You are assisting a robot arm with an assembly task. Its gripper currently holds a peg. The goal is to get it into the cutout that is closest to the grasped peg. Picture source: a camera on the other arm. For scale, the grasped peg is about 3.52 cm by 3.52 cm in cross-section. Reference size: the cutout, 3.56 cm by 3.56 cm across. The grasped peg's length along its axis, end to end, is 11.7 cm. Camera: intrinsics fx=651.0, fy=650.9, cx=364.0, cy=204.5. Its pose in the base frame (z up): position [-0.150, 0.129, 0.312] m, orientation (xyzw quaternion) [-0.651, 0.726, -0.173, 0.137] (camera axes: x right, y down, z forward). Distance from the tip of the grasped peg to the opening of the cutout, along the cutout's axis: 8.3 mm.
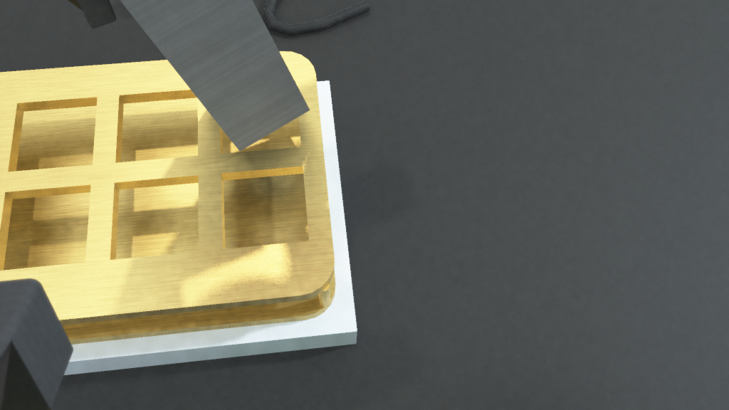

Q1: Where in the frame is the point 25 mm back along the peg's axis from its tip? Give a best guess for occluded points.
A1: (237,69)
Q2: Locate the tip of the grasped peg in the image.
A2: (258,102)
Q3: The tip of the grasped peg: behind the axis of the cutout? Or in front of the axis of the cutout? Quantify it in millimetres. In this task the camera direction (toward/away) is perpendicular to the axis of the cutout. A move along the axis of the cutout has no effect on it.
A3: Behind, 1.7 mm
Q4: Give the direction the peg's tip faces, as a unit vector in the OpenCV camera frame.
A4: [0.20, 0.40, 0.89]
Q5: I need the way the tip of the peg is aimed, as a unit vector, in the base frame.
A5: [0.00, -0.23, -0.97]
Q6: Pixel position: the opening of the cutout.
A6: (259,116)
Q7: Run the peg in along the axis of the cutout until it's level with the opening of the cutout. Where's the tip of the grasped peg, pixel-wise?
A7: (260,113)
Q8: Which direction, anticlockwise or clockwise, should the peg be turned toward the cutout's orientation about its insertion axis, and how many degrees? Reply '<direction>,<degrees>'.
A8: clockwise,22.1
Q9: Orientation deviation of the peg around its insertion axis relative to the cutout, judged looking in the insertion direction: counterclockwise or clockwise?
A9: counterclockwise
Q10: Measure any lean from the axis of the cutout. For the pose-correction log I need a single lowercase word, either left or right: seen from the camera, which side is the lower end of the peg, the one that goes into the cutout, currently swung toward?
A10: right
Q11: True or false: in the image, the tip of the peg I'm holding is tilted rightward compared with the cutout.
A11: True
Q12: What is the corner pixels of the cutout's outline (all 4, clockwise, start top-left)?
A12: (218,87), (295,81), (301,146), (220,153)
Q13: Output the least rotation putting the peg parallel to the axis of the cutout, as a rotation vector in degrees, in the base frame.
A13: [13, 0, 0]
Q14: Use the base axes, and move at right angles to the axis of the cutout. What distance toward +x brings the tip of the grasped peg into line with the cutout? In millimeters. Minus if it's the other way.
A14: -1.8
